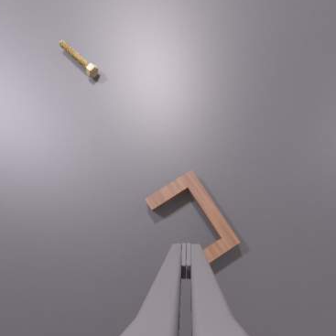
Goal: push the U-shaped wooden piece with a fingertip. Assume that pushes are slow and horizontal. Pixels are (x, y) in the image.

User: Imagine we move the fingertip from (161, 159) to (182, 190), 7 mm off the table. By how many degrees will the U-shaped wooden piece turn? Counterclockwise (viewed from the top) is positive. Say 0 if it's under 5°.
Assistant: 0
